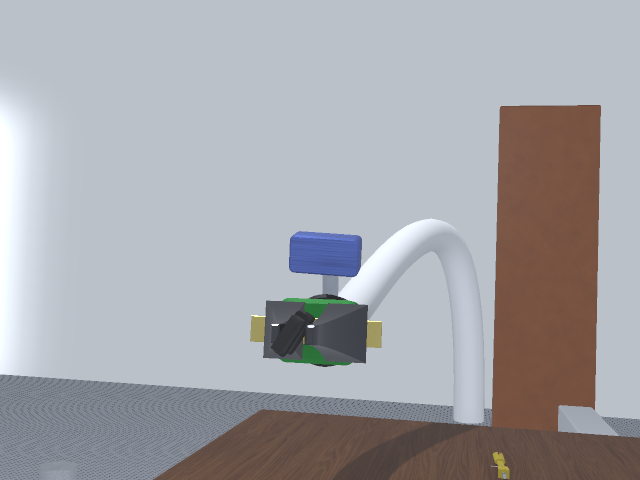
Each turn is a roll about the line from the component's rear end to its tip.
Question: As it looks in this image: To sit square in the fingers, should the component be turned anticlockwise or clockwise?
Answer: Anticlockwise
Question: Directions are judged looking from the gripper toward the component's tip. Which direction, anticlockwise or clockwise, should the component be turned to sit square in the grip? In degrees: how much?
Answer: Clockwise, 31.1°
